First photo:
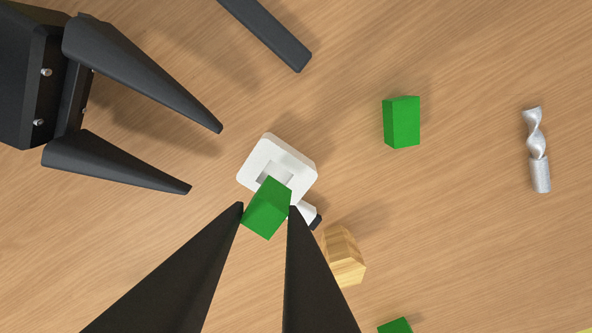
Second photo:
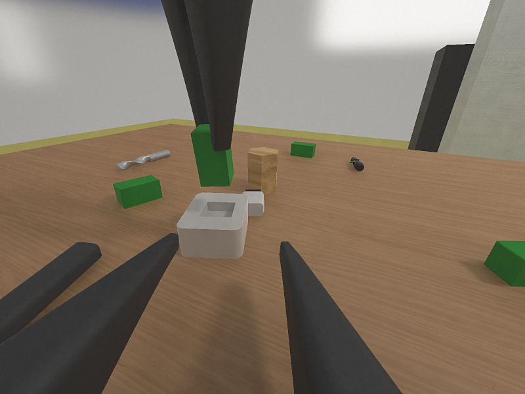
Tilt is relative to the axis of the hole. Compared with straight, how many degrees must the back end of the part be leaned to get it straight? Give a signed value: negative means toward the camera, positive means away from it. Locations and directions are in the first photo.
+4.7°

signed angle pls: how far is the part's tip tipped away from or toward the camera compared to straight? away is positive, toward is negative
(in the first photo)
+4.7°

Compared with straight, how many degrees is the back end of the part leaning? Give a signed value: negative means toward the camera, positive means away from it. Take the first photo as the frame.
-4.7°

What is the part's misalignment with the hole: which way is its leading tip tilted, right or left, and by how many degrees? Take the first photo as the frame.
Right, 3.5 degrees

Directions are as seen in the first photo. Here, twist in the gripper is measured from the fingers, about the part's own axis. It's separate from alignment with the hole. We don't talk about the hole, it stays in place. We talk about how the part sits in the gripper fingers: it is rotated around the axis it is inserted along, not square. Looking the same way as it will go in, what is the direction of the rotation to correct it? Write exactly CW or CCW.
CCW

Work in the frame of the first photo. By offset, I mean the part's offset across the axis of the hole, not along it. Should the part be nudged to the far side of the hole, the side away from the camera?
No

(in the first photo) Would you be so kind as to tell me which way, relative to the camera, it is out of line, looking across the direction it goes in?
Away from the camera
